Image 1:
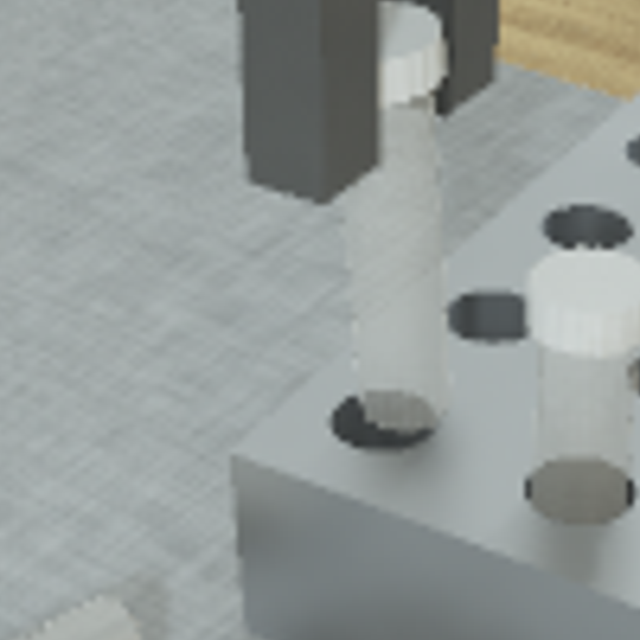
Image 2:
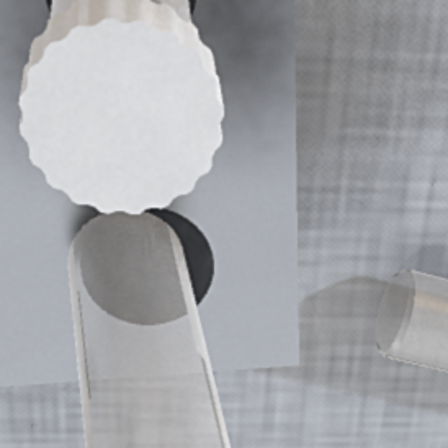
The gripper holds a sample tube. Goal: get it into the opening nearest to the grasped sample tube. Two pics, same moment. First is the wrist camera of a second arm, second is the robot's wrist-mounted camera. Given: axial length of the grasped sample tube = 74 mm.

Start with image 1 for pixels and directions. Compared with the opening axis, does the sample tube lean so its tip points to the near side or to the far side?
far side
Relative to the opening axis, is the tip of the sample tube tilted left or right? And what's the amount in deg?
2° right
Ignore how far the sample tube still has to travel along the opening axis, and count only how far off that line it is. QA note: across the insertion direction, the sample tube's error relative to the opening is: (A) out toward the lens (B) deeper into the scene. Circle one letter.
B
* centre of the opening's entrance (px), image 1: (383, 420)
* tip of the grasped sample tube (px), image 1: (405, 406)
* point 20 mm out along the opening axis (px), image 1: (381, 324)
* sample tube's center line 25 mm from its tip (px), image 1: (397, 289)
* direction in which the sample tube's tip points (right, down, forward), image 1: [0.09, 0.63, 0.77]
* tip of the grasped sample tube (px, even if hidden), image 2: (125, 258)
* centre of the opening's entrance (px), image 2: (147, 267)
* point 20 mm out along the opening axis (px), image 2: (150, 344)
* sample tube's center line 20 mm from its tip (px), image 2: (138, 335)
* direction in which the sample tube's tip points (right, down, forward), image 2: [-0.17, -0.62, 0.77]
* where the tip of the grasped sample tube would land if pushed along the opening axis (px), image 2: (125, 250)
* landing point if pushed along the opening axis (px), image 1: (406, 416)
